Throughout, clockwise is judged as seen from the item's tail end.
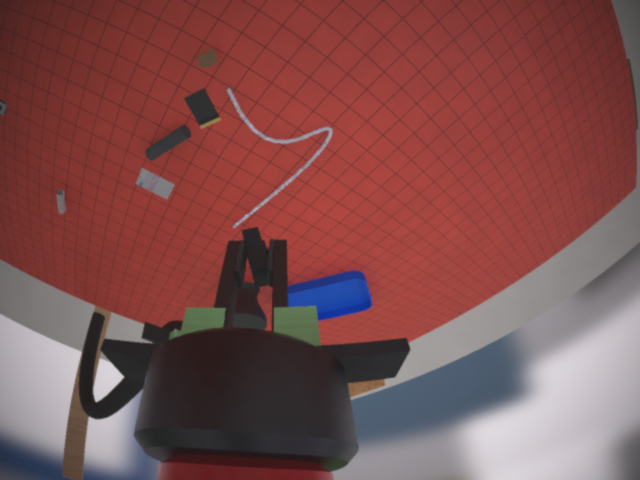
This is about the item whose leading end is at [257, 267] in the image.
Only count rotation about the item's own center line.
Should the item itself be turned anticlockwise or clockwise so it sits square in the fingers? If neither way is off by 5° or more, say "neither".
clockwise

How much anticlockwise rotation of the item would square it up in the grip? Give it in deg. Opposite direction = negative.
-16
